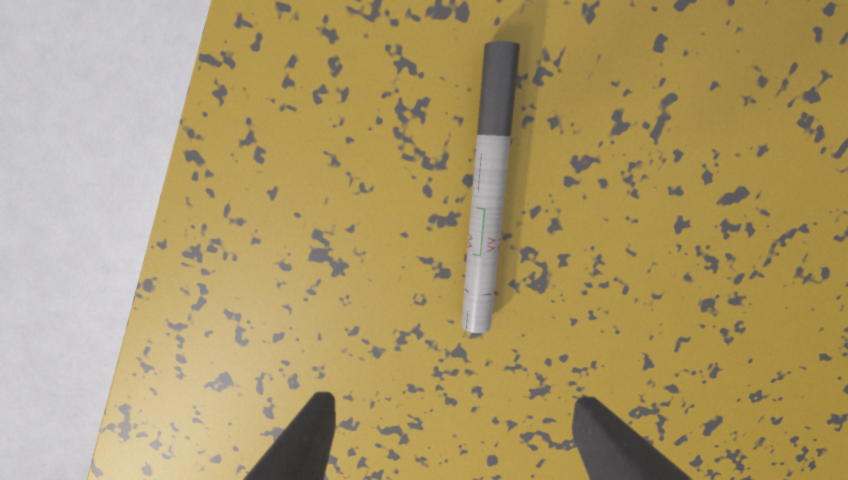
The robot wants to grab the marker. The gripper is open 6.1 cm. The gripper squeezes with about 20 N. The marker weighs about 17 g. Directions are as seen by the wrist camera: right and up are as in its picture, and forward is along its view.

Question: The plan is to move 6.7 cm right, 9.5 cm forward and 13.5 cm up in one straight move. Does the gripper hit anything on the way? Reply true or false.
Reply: true
